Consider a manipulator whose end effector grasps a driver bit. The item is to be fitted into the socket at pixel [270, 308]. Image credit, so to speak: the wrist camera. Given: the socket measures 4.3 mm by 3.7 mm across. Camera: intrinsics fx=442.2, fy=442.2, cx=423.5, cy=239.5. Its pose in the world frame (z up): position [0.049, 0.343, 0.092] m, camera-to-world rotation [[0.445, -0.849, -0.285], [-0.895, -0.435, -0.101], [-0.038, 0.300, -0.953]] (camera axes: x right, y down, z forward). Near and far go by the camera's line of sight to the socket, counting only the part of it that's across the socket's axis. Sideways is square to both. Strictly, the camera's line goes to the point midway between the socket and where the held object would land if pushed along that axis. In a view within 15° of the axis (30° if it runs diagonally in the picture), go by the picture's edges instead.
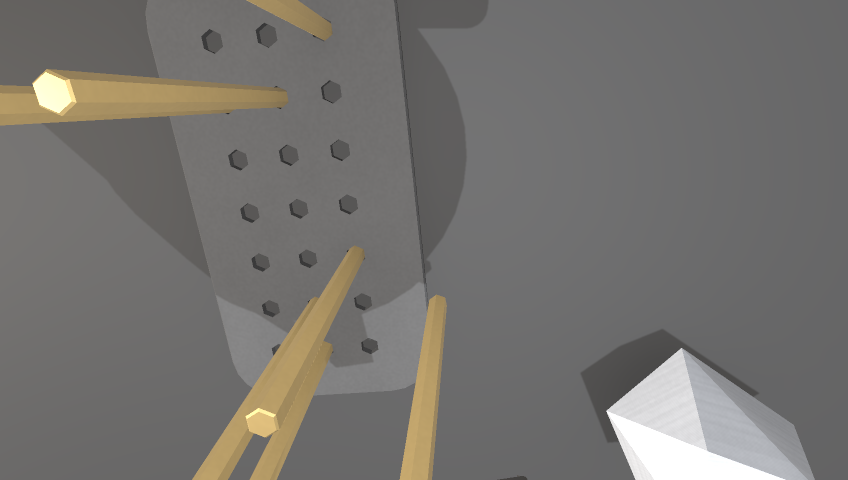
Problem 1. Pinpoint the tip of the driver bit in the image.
(438, 302)
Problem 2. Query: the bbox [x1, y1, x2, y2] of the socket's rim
[262, 300, 279, 316]
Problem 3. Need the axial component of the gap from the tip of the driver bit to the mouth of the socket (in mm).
8.1 mm
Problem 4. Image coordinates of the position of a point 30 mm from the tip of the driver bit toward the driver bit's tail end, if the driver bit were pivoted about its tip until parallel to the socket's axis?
(436, 400)
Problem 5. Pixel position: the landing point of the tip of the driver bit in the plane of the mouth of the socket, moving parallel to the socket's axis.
(438, 285)
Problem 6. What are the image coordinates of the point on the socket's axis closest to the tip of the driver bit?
(256, 326)
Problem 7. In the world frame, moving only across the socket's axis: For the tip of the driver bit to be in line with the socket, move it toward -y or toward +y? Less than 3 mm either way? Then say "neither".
+y
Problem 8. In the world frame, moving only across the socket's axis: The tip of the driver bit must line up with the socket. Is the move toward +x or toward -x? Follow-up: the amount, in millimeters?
-x, 21.9 mm
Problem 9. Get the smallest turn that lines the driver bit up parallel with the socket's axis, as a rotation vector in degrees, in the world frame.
[1, 4, 0]
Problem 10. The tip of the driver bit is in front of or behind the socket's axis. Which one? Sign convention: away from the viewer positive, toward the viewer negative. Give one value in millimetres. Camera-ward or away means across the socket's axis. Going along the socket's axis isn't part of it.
-20.9
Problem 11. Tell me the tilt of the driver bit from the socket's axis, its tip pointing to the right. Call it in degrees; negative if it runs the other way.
+1.4
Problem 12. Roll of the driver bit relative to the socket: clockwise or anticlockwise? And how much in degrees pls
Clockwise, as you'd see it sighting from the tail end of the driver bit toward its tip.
anticlockwise, 5.8°
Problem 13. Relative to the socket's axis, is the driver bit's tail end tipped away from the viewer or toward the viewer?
away
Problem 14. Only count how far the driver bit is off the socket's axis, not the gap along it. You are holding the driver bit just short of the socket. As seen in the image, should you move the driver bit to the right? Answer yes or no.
No
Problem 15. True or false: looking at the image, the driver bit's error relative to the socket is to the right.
True
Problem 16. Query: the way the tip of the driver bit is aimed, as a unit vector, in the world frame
[0.07, -0.02, -1.00]
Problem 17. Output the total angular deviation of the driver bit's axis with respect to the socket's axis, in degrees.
4.3°
